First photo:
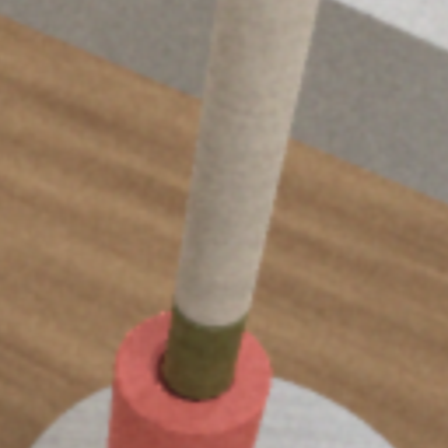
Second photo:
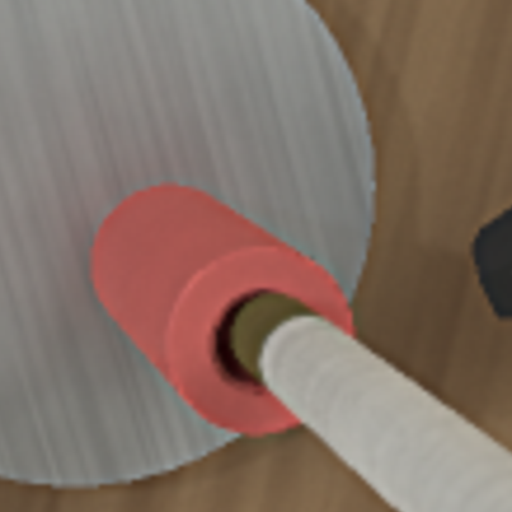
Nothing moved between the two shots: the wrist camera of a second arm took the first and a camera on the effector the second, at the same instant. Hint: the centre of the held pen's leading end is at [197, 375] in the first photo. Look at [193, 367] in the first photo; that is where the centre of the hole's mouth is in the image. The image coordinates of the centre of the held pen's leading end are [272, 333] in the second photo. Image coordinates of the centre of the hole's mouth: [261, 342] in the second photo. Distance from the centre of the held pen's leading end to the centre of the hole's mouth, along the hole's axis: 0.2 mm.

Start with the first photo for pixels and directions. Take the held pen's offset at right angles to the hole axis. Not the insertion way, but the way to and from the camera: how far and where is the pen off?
1.1 mm too close to the camera
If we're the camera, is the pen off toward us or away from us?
toward us
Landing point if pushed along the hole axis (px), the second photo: [271, 333]
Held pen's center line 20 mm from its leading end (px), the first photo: [218, 262]
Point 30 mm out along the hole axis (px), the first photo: [225, 186]
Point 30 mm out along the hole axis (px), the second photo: [336, 406]
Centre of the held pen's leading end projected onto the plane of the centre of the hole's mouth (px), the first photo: [197, 376]
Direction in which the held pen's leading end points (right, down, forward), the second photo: [-0.38, -0.30, 0.88]
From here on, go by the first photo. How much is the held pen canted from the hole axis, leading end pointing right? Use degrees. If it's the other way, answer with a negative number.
0
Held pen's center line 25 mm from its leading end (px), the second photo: [334, 384]
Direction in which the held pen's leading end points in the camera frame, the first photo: [0.02, 0.60, 0.80]
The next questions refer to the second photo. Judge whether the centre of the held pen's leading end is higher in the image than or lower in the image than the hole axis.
Higher
